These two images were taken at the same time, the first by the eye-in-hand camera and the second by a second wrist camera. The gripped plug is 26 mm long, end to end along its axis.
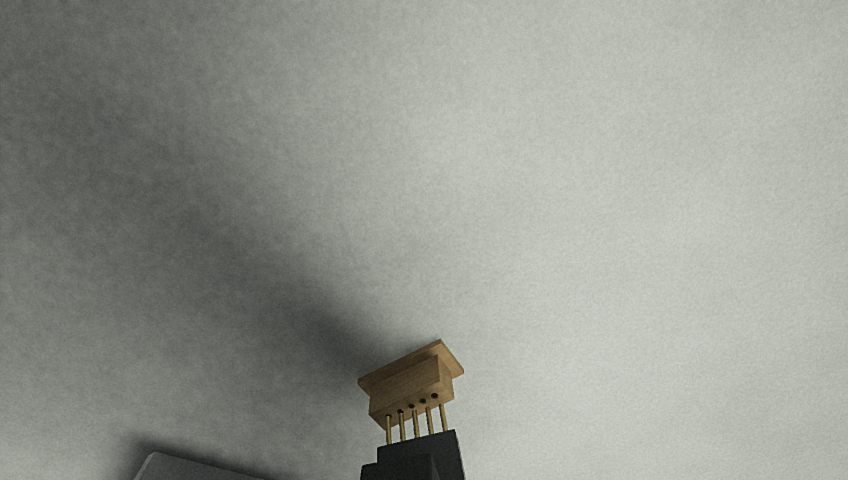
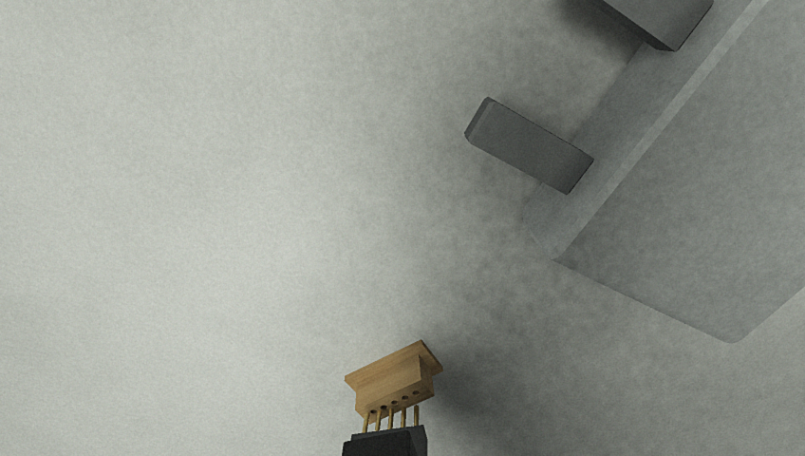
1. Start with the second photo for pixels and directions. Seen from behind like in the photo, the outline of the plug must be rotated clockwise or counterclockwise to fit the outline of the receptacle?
counterclockwise
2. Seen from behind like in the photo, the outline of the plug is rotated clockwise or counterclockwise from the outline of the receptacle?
clockwise
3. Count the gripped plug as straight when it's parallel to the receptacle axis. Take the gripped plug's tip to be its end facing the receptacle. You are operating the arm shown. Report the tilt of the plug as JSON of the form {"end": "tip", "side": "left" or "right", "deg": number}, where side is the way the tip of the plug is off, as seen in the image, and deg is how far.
{"end": "tip", "side": "right", "deg": 5}
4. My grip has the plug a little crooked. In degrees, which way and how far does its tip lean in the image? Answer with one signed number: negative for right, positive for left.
-5°
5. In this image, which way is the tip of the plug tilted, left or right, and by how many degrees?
Right, 5 degrees
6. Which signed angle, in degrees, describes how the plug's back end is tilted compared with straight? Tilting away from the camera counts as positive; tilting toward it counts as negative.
-7°
